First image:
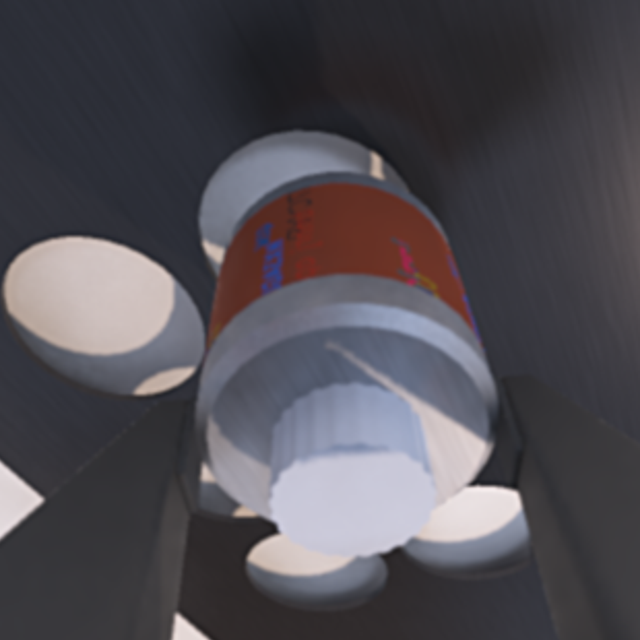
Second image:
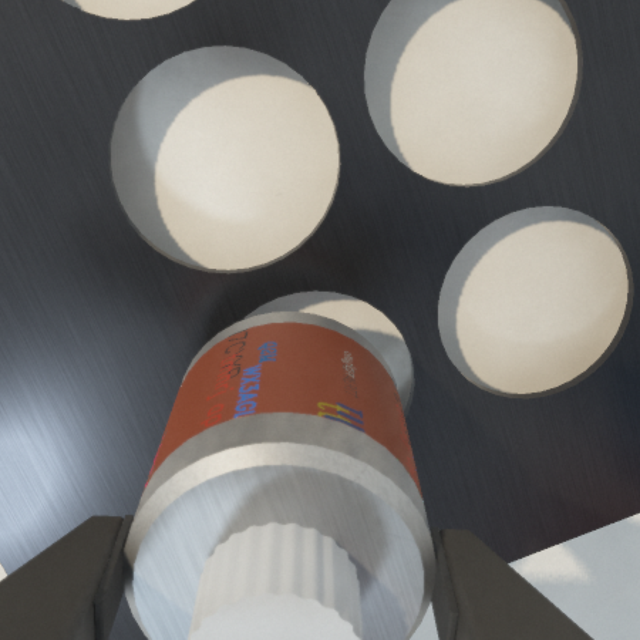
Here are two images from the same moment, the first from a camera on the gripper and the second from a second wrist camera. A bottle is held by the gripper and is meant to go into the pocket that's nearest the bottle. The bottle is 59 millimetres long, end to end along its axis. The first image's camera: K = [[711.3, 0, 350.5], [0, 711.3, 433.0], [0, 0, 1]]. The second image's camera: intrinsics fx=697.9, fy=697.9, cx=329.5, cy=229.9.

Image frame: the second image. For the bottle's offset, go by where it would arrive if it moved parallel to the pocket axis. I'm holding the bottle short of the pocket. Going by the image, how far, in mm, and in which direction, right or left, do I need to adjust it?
5.6 mm, right
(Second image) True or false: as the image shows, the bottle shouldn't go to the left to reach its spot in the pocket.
True
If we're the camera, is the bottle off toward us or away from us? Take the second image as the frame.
toward us
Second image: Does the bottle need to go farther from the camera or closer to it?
Farther from the camera, by 2.9 mm.
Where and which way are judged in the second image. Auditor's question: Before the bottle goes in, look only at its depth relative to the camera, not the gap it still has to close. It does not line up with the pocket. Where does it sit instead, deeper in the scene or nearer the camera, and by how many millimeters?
Nearer the camera, 2.9 mm
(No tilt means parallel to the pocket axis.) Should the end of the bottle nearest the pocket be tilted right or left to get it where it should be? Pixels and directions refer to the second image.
left
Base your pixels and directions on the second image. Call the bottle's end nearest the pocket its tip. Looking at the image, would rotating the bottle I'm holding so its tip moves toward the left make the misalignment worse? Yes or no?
No
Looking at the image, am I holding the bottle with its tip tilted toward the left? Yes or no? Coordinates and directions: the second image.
No
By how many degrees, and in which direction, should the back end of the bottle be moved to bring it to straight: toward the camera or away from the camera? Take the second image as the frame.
2°, toward the camera
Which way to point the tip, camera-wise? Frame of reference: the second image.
Away from the camera.
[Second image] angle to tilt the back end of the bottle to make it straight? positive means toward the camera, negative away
+2°
